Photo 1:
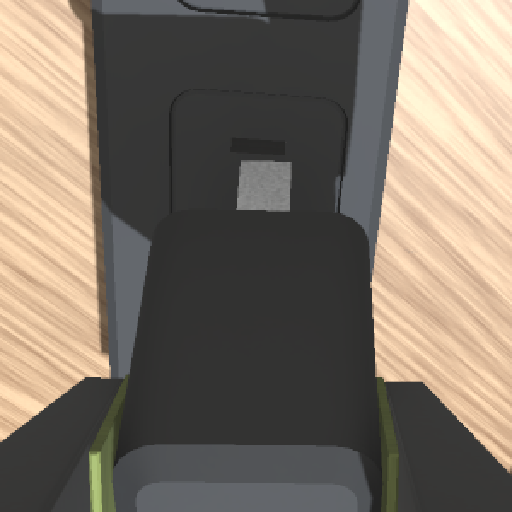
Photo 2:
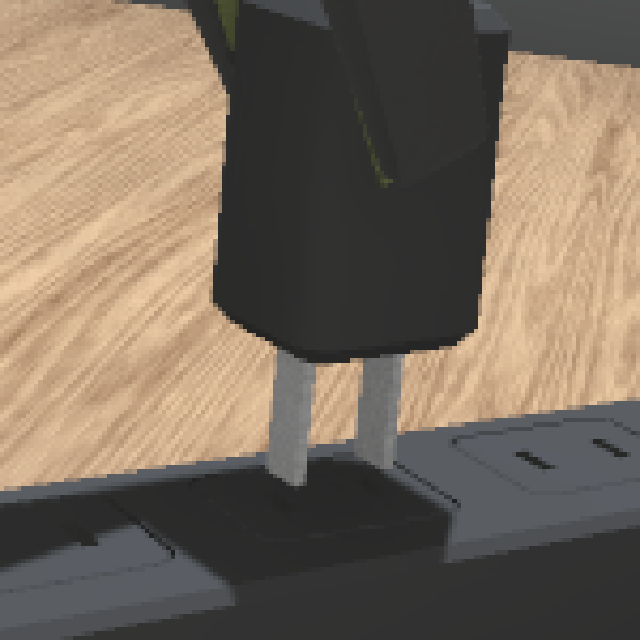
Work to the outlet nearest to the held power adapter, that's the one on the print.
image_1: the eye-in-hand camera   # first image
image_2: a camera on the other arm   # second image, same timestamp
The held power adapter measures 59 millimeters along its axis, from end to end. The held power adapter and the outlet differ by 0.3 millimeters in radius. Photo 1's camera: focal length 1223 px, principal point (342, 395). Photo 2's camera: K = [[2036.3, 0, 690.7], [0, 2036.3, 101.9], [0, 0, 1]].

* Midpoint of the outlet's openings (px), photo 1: (255, 189)
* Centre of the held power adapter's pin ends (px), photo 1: (266, 207)
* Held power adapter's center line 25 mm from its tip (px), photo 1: (260, 330)
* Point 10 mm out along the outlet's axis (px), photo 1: (252, 233)
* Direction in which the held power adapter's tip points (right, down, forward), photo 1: [-0.02, -0.68, 0.74]
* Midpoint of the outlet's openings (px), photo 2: (325, 494)
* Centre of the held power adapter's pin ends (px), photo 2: (329, 471)
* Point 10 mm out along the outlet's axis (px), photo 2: (333, 415)
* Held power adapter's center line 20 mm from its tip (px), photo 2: (345, 313)
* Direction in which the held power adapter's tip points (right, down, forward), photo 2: [-0.12, 0.98, 0.17]
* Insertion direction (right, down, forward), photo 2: [-0.12, 0.98, 0.17]
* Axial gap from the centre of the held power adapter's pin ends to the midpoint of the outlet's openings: 2 mm
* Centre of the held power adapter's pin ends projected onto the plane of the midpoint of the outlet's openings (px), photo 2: (327, 488)
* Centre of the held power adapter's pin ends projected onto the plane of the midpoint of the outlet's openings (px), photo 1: (266, 197)
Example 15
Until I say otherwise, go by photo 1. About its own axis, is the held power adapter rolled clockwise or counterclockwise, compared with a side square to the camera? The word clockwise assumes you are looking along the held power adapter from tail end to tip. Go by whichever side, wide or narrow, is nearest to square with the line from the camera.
Counterclockwise
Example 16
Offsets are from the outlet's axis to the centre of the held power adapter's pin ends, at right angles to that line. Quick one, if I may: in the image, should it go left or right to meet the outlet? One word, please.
left
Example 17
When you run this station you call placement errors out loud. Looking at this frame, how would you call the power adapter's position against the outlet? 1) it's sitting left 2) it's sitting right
2
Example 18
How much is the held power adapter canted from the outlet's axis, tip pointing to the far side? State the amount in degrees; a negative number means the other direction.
0
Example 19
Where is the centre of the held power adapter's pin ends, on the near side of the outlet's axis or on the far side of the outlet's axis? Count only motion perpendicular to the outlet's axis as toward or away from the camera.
Far side
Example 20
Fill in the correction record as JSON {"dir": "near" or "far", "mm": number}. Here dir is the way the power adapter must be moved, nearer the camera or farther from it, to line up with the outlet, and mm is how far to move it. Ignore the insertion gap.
{"dir": "near", "mm": 1}
